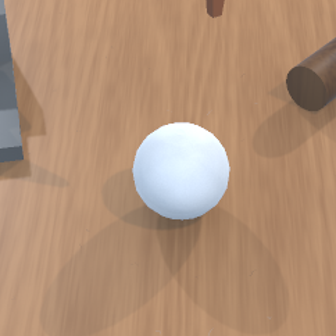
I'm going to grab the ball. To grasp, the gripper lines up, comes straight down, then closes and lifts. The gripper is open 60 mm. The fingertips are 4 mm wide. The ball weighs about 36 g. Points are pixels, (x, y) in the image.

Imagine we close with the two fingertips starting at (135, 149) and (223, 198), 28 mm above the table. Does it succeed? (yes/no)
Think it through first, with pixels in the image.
Way in: clear.
The fingers overlap it by 20 mm from their tips.
Width at the pads: 46 mm
Once gripped, the pads press on it about 20° from head-on.
Weight: about 36 g
Center of mass: (181, 171), 6 mm horizontally from the middle of where it's gripped
The pads can hold that.
Answer: yes
